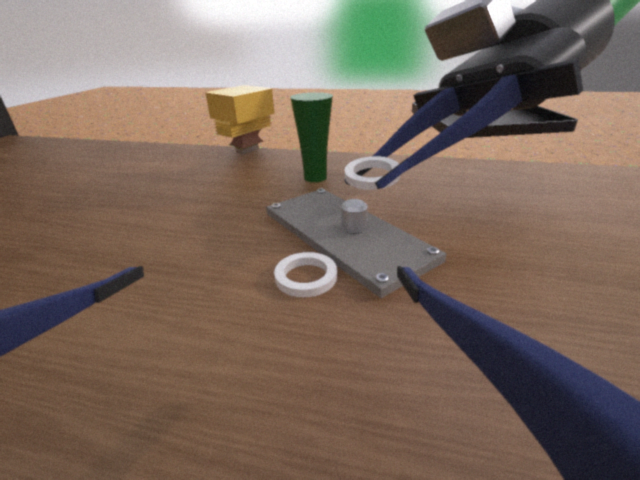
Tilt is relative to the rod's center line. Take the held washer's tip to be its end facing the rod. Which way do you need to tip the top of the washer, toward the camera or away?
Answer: away
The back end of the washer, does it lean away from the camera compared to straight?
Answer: No
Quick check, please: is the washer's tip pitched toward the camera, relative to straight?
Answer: No
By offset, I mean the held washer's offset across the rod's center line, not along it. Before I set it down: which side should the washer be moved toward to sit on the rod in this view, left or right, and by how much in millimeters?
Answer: Left, 11.0 millimeters
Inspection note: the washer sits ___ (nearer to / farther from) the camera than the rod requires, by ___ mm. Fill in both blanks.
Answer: Farther from, 11.1 mm
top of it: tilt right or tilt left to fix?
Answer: right
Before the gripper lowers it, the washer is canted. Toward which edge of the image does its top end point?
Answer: Left
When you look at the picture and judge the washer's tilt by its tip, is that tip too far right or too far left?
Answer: The tip is too far right.
